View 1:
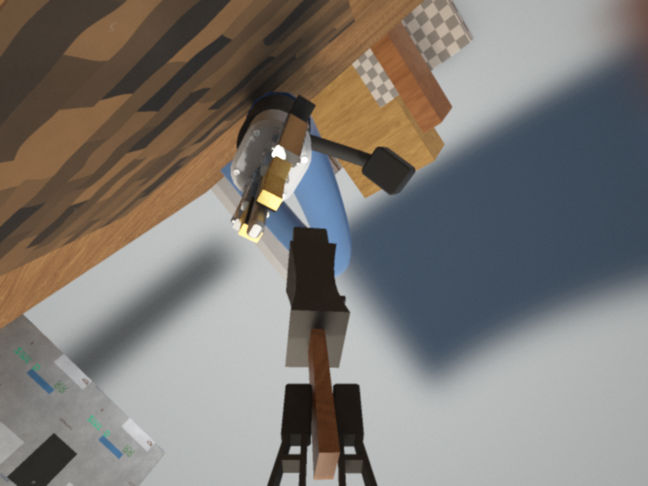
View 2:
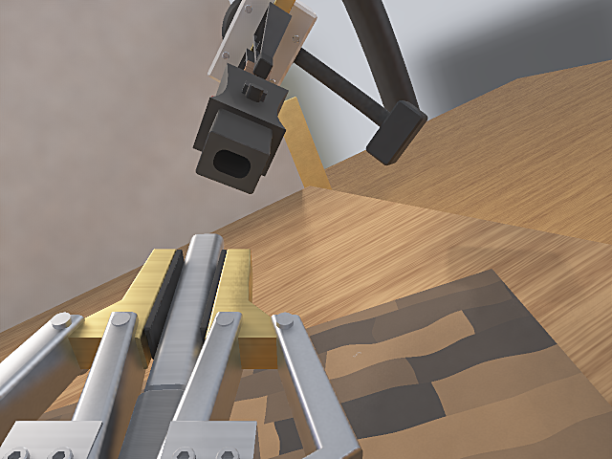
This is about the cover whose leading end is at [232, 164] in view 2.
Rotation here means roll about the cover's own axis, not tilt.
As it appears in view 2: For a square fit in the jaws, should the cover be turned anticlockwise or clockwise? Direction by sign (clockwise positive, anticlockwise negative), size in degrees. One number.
6
